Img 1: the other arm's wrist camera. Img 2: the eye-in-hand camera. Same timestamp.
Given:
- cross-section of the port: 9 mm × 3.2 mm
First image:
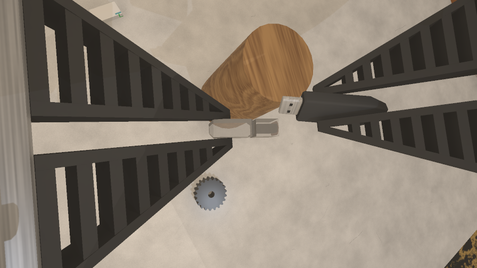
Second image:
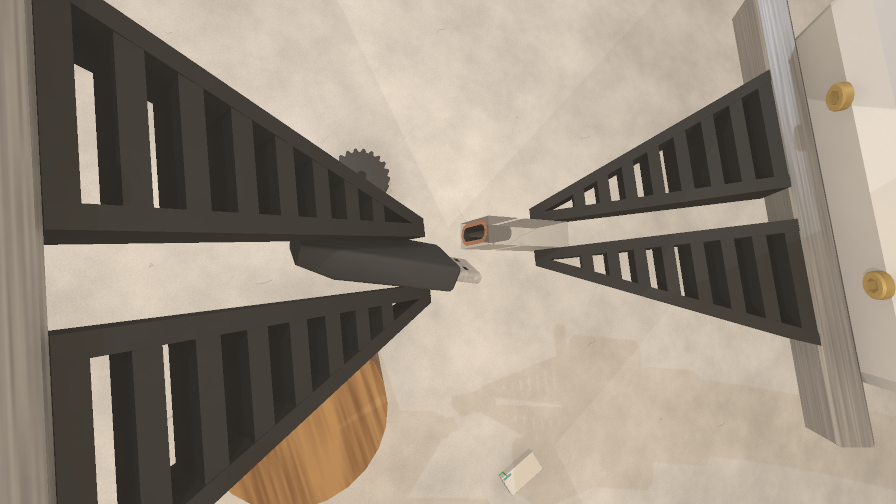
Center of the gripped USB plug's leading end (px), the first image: (280, 104)
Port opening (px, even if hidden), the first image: (273, 128)
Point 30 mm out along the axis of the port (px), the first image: (348, 127)
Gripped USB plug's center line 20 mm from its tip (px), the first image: (335, 109)
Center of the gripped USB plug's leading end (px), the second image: (471, 271)
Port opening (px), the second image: (473, 233)
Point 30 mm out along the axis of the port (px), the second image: (337, 226)
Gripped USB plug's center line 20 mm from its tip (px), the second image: (386, 259)
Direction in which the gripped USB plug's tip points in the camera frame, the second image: [0.82, 0.14, 0.56]
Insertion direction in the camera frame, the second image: [0.89, 0.02, 0.46]
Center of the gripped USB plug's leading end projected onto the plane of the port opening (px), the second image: (479, 271)
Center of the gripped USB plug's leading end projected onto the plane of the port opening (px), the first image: (274, 104)

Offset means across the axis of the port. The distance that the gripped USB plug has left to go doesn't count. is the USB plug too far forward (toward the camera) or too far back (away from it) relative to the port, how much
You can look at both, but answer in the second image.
too far forward, 3.0 mm

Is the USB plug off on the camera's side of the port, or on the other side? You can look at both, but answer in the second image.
the camera's side

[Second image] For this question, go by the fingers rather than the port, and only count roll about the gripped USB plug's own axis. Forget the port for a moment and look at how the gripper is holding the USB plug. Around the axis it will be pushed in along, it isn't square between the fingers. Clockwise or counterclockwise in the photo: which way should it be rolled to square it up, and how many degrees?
counterclockwise, 31.5 degrees

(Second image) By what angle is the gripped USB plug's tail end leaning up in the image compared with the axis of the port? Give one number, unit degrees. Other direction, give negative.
6.8

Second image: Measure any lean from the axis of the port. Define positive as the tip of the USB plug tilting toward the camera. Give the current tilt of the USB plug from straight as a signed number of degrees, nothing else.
-6.6

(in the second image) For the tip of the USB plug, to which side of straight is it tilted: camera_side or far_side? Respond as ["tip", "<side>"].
["tip", "far_side"]

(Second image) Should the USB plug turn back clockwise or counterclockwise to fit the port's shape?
counterclockwise

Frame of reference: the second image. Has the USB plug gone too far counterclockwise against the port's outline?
No

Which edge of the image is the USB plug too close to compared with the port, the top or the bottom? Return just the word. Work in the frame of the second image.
bottom

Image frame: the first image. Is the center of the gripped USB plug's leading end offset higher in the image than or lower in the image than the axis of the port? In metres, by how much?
0.0088 m higher

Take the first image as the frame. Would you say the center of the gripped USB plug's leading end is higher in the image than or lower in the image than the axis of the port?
Higher

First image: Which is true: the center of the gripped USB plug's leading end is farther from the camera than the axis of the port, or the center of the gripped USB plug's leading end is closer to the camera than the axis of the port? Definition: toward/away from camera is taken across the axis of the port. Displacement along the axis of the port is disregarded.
Closer

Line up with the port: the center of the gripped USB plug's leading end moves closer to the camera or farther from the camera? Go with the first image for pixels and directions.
Farther
